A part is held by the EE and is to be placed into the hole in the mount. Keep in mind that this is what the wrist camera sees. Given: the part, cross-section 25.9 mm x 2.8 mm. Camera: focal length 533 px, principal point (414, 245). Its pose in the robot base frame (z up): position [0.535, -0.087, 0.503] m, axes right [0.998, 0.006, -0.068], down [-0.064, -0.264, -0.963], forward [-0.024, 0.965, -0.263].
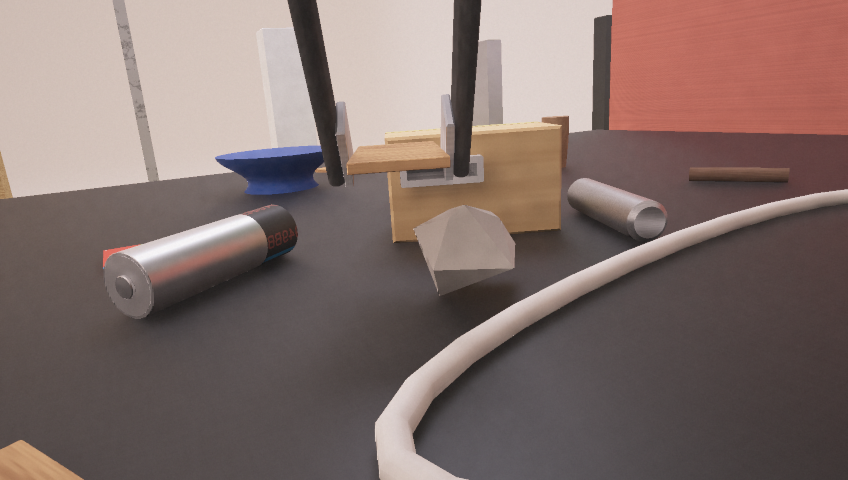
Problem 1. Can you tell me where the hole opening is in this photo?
(442, 171)
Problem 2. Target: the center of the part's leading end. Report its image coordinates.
(396, 147)
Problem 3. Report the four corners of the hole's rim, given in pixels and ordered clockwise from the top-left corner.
(406, 167), (476, 162), (477, 175), (407, 180)
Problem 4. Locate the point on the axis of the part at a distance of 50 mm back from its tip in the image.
(398, 163)
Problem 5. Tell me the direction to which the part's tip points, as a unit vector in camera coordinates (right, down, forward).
[-0.04, -0.26, 0.96]
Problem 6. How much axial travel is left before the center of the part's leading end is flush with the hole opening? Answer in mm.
Can't tell exactly from nearly end-on: roughly 7 to 30 mm. A side view would help.
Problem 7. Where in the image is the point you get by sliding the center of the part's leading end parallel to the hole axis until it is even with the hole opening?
(395, 142)
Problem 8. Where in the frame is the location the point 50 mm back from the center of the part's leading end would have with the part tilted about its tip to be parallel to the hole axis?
(397, 163)
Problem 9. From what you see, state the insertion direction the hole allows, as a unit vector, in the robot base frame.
[-0.05, 1.00, 0.00]
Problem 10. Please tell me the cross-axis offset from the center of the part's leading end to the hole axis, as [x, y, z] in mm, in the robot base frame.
[17.5, 0.8, -12.9]
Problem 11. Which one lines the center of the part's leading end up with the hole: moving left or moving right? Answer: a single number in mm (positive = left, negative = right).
-18.4
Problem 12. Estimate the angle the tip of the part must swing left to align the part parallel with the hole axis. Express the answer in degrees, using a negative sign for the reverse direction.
0
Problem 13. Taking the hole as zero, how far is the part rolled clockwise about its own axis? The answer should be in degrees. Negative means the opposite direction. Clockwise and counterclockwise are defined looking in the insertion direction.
0
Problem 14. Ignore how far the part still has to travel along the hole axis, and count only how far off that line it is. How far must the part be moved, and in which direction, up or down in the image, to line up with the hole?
11.7 mm down
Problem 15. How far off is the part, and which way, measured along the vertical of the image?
11.7 mm toward the top
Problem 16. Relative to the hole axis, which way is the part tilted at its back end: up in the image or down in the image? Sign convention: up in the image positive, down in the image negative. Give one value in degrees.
0
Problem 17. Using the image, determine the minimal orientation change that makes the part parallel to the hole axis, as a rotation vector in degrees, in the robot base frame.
[0, 0, 0]
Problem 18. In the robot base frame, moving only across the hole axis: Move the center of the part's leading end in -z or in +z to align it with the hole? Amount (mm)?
-z, 12.9 mm
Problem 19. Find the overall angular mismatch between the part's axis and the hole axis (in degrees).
0 degrees
